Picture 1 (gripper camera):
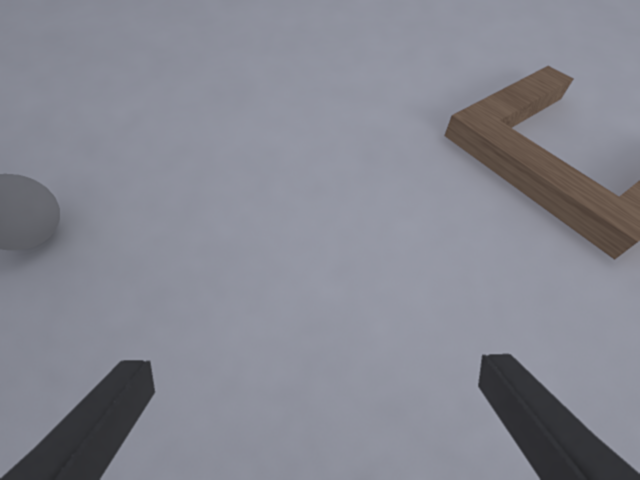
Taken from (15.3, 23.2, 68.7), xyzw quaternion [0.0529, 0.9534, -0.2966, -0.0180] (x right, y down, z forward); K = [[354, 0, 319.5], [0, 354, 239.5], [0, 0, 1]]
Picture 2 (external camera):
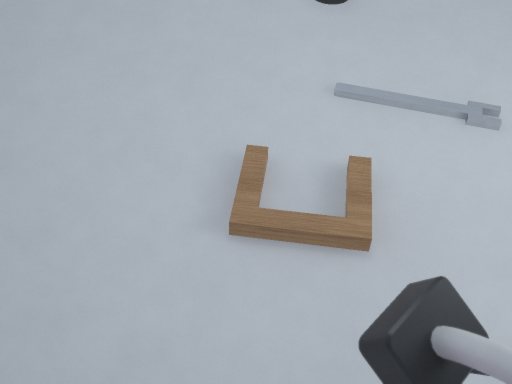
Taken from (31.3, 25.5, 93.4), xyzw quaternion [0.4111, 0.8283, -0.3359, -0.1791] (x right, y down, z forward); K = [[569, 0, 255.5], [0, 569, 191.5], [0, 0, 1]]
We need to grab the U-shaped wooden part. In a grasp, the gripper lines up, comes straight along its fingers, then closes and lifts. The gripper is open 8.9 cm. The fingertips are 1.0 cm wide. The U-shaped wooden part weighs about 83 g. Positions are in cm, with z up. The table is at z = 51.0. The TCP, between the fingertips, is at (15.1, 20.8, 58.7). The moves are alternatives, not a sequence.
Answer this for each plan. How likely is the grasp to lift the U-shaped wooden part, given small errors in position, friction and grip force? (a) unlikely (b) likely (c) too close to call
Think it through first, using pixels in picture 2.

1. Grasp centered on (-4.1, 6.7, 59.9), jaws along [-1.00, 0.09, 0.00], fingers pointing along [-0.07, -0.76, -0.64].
Open fingertips: (283, 166) and (343, 120)
Their height above the table: 8.9 cm
Way in: clear.
Between the pads: nothing. They close 8.7 cm to the side of it.
Answer: a

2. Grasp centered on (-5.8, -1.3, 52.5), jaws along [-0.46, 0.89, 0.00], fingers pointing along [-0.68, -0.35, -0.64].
Open fingertips: (213, 152) and (295, 162)
Their height above the table: 1.5 cm
Way in: clear.
The fingers overlap it by 1.1 cm from their tips.
Width at the pads: 2.3 cm
Once gripped, the pads press on it head-on.
Weight: about 83 g
Center of mass: (302, 203)
The pads can hold that.
Answer: b

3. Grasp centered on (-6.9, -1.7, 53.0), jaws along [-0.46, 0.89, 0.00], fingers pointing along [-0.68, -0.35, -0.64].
Open fingertips: (217, 141) and (298, 152)
Their height above the table: 2.0 cm
Way in: clear.
The fingers overlap it by 0.4 cm from their tips.
Width at the pads: 2.3 cm
Once gripped, the pads press on it head-on.
Weight: about 83 g
Center of mass: (302, 203)
The pads can hold that.
Answer: b

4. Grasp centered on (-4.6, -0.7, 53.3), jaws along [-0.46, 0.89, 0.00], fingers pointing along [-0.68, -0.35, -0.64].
Open fingertips: (211, 154) and (294, 165)
Their height above the table: 2.3 cm
Way in: clear.
Between the pads: nothing. They close 0.1 cm to the side of it.
Answer: a

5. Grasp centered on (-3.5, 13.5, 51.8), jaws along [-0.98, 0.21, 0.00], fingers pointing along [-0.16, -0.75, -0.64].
Open fingertips: (331, 263) and (393, 217)
Their height above the table: 0.8 cm
Way in: clear.
The fingers overlap it by 1.3 cm from their tips.
They meet a corner or a slope.
That's too steep for friction to hold.
Answer: a
